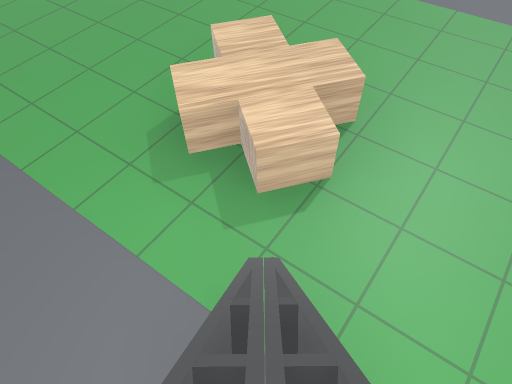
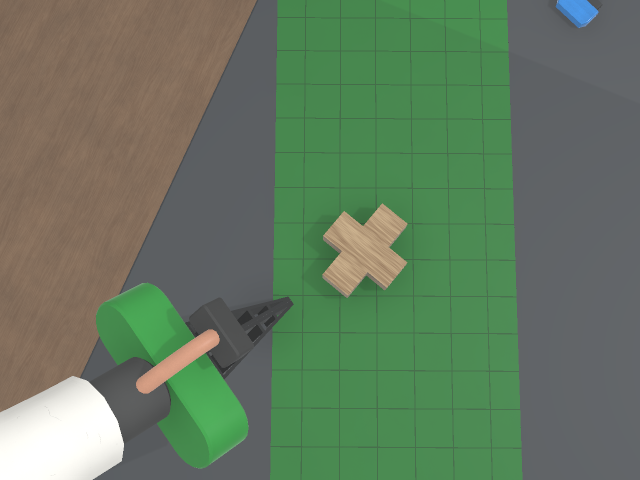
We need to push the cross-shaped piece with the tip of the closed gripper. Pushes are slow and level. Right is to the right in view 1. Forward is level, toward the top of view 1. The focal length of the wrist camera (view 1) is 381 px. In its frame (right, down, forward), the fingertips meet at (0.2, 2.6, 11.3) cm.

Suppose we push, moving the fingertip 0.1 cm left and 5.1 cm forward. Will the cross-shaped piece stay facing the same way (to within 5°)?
Yes.
